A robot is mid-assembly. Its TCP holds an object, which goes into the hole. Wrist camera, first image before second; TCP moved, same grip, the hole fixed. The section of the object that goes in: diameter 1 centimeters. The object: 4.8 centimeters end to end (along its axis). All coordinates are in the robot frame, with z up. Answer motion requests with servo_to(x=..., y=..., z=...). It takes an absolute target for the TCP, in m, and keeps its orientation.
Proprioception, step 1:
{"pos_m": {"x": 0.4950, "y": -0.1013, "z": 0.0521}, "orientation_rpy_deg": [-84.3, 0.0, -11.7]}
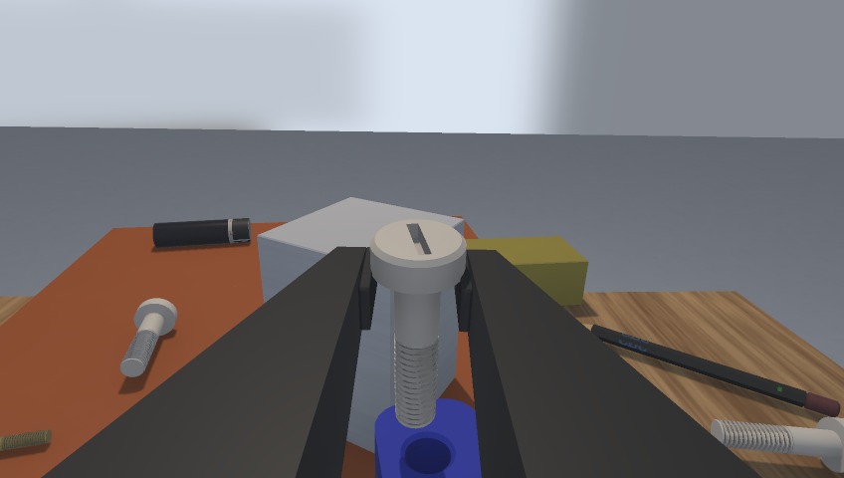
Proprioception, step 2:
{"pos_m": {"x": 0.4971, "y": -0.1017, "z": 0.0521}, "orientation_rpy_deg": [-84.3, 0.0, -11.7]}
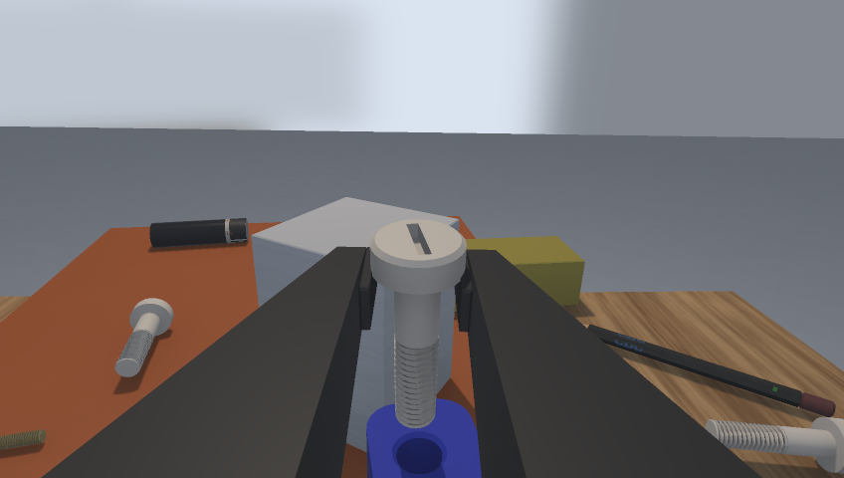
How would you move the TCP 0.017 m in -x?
servo_to(x=0.4801, y=-0.1017, z=0.0521)
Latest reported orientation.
[-84.3, 0.0, -11.7]
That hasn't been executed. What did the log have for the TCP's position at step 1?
{"x": 0.4950, "y": -0.1013, "z": 0.0521}
